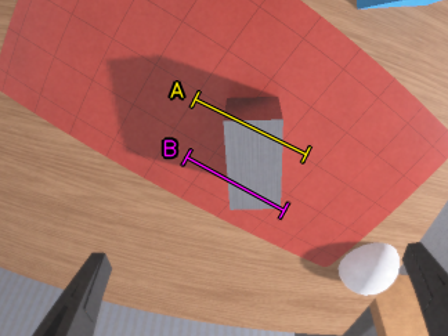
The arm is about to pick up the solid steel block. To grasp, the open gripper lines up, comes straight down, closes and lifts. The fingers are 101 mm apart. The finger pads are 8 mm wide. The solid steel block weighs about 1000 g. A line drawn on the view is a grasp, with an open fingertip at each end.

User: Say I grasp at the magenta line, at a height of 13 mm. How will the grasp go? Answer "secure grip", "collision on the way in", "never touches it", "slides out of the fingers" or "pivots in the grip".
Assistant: slides out of the fingers
